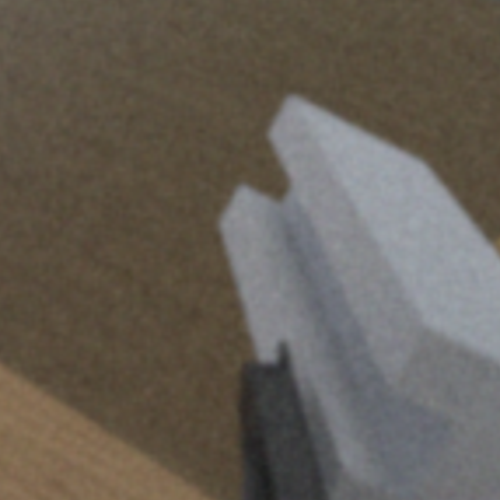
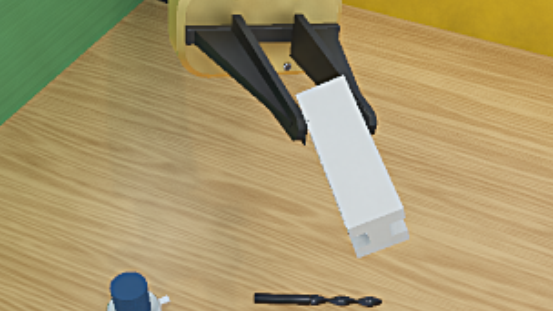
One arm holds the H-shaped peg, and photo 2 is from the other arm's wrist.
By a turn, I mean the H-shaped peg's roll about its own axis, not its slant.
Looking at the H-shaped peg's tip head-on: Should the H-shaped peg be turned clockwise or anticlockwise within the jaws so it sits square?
clockwise

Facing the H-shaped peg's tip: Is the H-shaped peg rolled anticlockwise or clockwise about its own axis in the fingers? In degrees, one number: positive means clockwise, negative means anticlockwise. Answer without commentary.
-26

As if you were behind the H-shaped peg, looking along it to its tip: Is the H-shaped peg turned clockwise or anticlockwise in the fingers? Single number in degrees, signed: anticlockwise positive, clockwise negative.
-26
